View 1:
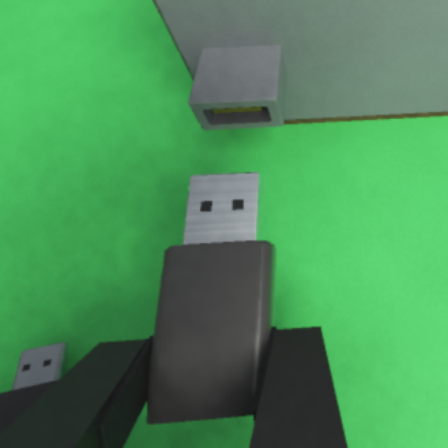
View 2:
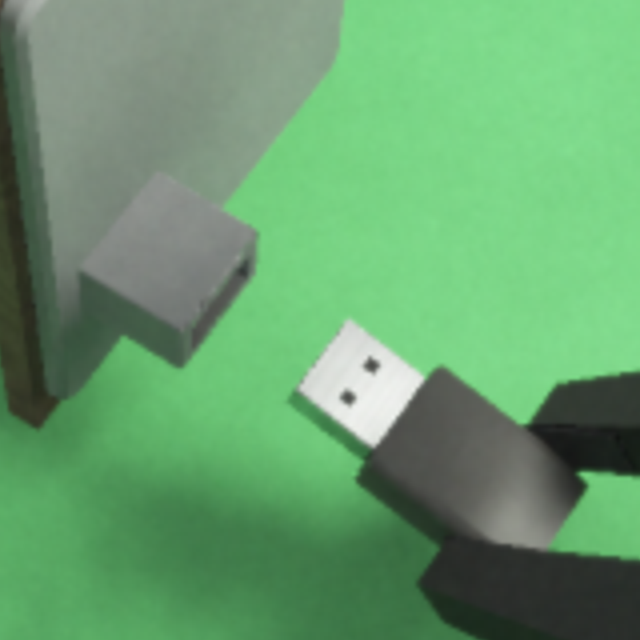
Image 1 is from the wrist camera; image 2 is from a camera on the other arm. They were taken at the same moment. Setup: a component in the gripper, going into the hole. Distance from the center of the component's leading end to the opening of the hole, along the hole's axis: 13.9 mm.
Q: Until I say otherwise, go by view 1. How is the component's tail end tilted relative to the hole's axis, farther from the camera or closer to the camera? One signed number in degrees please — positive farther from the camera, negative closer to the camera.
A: 13
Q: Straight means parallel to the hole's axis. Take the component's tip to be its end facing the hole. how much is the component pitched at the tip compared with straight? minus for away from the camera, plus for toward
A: +13°
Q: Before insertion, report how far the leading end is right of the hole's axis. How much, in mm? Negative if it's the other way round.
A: -0.1
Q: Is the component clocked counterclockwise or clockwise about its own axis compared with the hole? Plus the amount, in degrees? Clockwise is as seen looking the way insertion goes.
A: 2° clockwise
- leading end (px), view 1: (228,176)
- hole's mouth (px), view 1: (238,115)
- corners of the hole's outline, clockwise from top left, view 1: (201,109), (267,106), (272,121), (209,125)
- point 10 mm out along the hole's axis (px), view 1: (231,158)
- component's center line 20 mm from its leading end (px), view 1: (219,296)
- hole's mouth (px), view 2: (220,302)
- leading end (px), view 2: (316,359)
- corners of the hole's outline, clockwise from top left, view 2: (250,252), (249,276), (191,352), (191,329)
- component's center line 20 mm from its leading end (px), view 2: (447,461)
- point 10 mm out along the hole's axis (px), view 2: (289,344)
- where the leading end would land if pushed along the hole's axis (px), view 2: (220,301)
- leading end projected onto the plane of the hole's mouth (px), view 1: (237,115)
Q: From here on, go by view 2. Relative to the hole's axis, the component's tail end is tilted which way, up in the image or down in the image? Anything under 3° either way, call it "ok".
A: down
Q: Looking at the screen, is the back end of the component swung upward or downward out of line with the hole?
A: downward
